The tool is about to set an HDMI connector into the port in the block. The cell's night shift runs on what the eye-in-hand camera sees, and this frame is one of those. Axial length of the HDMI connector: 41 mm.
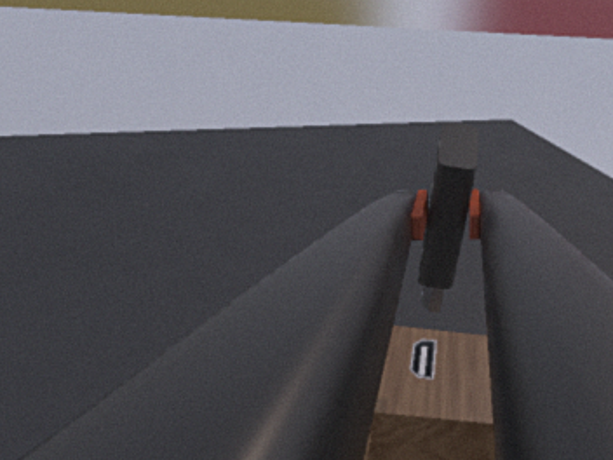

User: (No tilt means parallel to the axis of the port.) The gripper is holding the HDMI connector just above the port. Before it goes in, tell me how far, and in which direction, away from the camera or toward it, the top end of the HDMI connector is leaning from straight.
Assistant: 11 degrees, toward the camera

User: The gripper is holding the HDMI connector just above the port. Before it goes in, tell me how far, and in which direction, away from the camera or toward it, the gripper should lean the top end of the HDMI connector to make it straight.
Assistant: 11 degrees, away from the camera

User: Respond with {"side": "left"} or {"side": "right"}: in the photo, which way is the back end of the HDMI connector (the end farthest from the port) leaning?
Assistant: {"side": "right"}

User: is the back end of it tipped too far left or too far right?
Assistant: right
